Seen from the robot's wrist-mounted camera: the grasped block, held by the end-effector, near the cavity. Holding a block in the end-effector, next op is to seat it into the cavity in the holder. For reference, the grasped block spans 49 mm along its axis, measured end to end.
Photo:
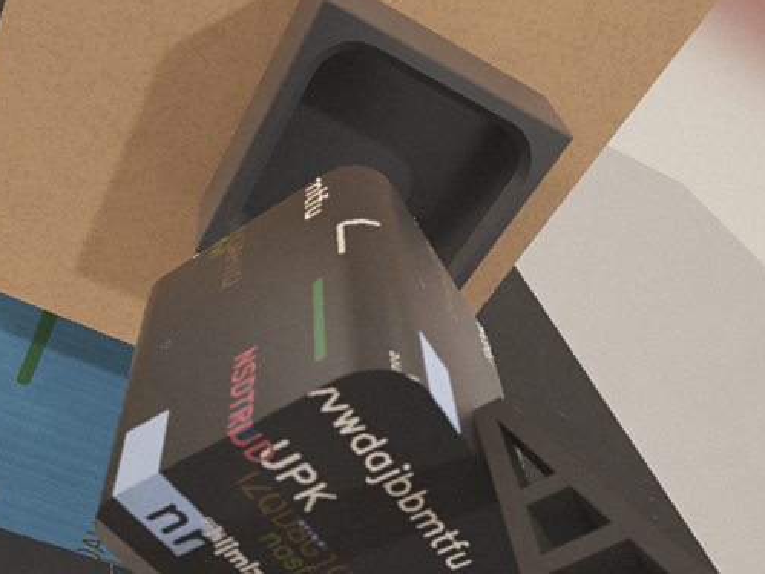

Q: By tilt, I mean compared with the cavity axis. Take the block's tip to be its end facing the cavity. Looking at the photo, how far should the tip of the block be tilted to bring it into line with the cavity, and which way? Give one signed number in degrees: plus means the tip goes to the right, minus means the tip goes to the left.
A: -2°
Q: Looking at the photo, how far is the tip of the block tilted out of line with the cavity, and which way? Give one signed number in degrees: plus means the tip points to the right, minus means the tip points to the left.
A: 2°
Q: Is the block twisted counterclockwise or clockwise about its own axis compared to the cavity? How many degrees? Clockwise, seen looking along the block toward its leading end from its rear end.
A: Clockwise, 28°
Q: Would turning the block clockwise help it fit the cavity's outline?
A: No.
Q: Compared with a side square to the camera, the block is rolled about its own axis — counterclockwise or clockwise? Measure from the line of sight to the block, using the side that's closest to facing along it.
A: Counterclockwise
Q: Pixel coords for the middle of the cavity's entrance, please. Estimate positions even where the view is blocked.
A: [376, 198]
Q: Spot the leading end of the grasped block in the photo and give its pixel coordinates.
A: [319, 330]
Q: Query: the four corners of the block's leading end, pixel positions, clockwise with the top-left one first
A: [128, 297], [368, 146], [503, 361], [283, 469]
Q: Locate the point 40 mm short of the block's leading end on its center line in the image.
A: [325, 502]
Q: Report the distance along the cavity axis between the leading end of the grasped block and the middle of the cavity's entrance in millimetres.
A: 46.5 mm
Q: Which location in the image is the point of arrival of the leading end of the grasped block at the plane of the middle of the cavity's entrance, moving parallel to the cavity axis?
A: [306, 203]
